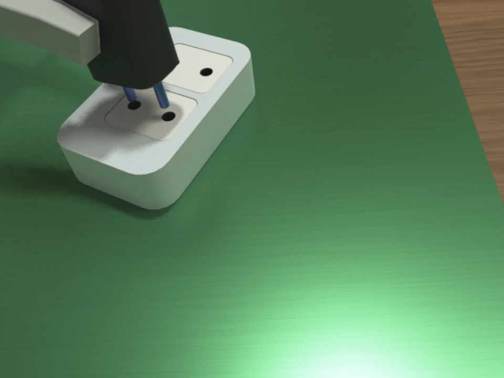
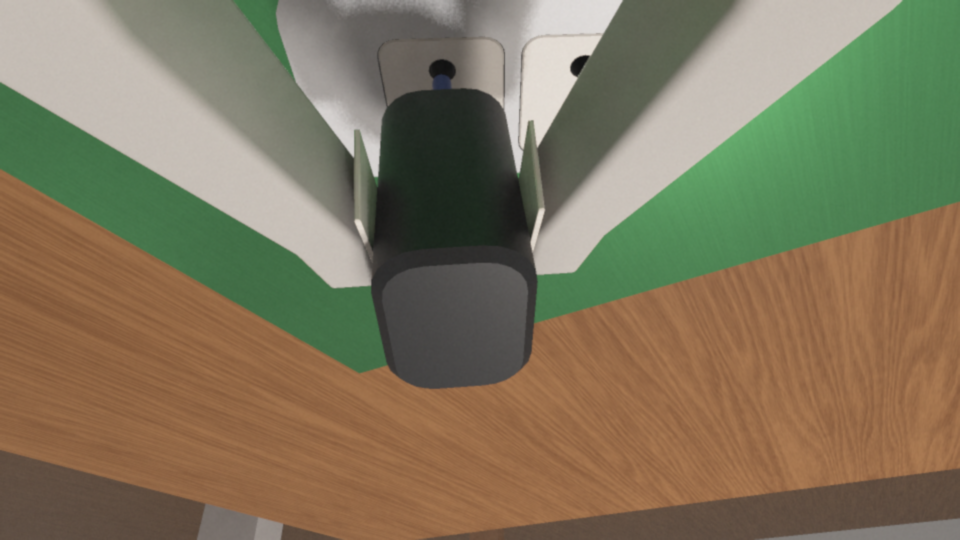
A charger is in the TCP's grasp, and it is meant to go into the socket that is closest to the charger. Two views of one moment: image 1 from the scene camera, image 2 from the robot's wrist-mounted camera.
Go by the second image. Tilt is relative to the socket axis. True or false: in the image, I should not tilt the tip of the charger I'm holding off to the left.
True
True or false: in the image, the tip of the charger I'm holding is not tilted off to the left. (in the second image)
False
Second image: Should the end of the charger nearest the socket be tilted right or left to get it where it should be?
right
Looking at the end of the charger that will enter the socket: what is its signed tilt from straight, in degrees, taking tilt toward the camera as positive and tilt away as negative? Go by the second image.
-9°
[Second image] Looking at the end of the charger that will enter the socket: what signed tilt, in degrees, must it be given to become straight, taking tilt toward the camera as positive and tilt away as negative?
9°
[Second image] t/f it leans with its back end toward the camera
true
